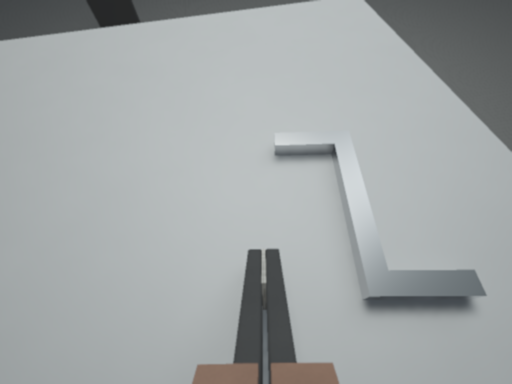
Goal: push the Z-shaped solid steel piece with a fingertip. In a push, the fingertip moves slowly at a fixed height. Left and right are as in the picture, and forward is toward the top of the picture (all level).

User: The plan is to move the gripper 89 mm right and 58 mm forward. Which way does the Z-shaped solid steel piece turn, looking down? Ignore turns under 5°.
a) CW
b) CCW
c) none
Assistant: c
